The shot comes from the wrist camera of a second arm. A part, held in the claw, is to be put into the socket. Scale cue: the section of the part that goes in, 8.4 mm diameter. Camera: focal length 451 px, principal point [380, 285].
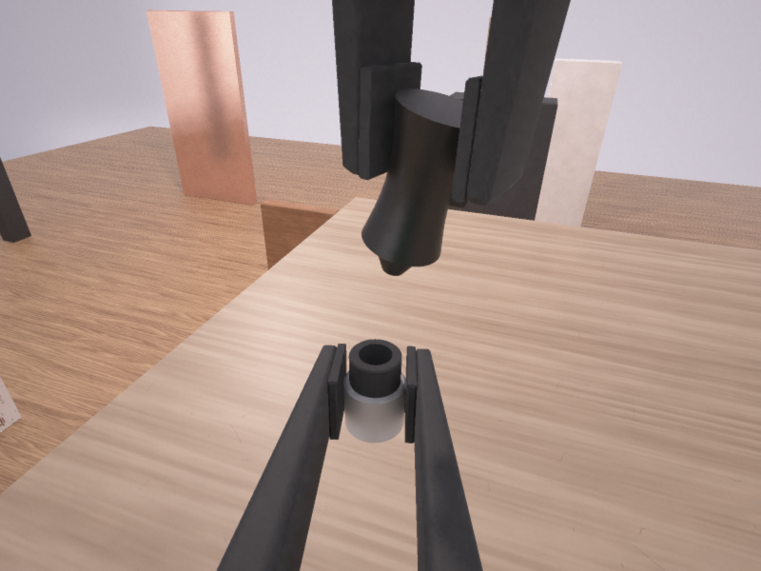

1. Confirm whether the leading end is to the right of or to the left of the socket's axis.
right
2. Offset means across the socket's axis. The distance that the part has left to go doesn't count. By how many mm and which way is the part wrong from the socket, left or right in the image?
4 mm right
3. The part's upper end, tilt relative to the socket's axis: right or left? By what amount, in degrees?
12 deg right
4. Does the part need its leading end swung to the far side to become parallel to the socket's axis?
no
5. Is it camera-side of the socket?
Yes.
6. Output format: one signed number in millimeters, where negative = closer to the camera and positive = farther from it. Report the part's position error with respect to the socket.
-2
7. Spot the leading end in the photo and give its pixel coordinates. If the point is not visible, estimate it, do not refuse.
[392, 268]
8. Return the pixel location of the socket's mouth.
[375, 354]
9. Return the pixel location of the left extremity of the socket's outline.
[358, 353]
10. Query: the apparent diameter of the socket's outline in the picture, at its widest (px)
34
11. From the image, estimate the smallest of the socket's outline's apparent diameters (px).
21
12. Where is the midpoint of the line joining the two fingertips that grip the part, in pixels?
[430, 179]
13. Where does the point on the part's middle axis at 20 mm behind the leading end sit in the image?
[417, 190]
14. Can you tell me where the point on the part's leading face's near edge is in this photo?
[392, 275]
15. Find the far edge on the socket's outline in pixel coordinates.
[376, 343]
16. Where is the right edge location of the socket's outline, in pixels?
[392, 354]
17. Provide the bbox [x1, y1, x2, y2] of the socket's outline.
[358, 343, 392, 365]
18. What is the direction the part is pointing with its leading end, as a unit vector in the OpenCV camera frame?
[-0.23, 0.75, 0.61]
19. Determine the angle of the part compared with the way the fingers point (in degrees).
14
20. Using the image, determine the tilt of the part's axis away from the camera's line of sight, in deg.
55
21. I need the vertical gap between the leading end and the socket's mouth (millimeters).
26
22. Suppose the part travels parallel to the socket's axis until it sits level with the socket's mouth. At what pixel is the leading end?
[389, 359]
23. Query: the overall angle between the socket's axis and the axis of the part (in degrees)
15
